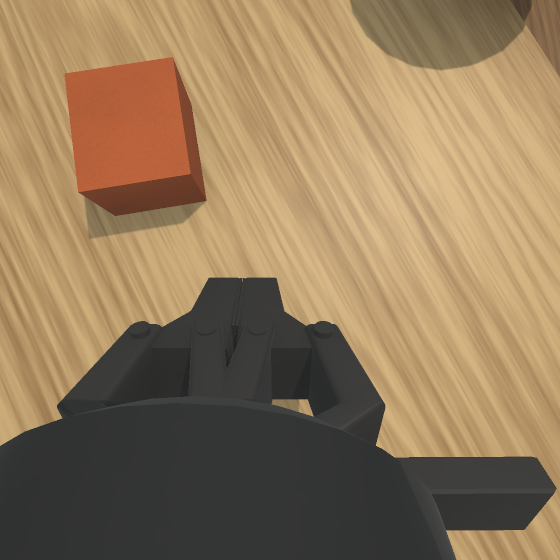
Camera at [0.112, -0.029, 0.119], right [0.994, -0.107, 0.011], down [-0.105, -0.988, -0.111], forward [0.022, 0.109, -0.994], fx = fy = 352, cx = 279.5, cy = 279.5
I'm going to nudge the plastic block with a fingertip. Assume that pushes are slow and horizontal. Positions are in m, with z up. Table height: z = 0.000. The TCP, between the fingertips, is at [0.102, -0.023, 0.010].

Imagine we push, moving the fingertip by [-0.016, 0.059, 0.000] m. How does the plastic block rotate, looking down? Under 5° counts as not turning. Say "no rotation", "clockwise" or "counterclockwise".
counterclockwise
